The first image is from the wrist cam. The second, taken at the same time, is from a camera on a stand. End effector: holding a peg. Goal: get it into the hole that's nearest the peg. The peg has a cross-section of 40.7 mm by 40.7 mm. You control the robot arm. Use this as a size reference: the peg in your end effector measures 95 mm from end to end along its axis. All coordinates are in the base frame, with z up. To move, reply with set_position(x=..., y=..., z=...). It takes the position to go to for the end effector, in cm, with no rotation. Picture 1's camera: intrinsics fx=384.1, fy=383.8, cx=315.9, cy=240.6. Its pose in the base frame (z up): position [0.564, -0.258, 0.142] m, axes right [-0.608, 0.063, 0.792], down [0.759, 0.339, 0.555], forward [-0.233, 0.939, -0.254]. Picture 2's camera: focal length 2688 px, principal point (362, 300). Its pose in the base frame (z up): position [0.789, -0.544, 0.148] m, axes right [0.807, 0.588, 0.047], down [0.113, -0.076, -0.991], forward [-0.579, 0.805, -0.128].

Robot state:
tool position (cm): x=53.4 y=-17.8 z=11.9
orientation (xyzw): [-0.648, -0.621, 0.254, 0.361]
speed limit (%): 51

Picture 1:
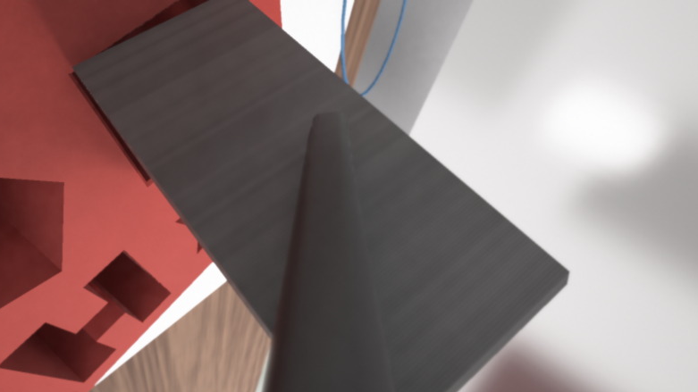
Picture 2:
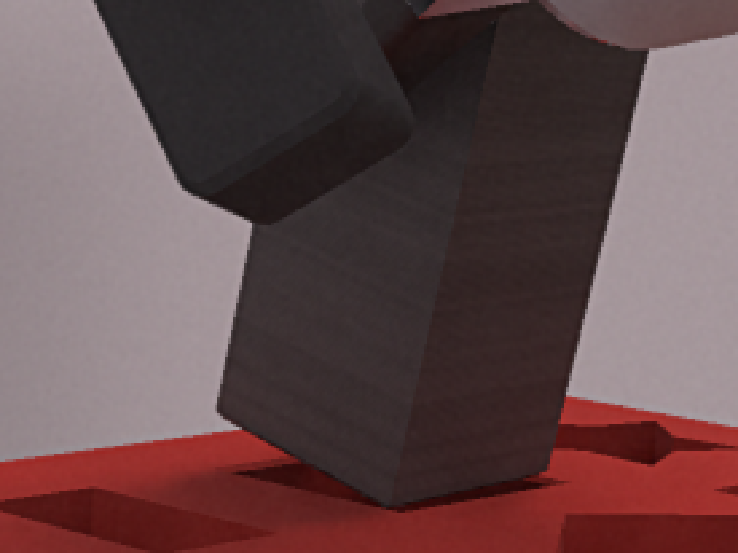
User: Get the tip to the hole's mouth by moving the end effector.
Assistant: set_position(x=53.4, y=-17.5, z=11.4)
